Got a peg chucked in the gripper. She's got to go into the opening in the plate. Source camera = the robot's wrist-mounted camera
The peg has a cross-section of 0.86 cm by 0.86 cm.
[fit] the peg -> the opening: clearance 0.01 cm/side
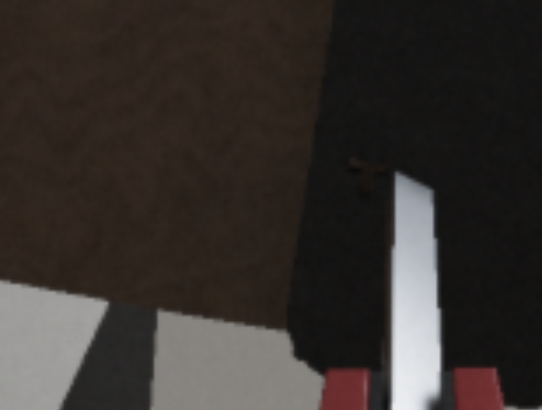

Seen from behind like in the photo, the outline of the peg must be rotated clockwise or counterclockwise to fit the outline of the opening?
counterclockwise

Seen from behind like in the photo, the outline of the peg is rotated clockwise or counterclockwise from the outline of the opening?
clockwise

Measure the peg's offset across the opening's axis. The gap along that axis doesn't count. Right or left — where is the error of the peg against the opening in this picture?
Right

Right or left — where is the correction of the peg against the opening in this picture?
Left

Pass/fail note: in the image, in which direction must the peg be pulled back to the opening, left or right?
Left

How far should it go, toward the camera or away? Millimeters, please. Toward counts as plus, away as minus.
-6.2 mm

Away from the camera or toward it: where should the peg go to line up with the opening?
Away from it

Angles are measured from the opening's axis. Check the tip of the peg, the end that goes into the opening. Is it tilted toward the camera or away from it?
Toward the camera

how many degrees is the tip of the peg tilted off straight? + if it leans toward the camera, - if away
+9°

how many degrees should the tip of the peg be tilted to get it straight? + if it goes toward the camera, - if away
-9°
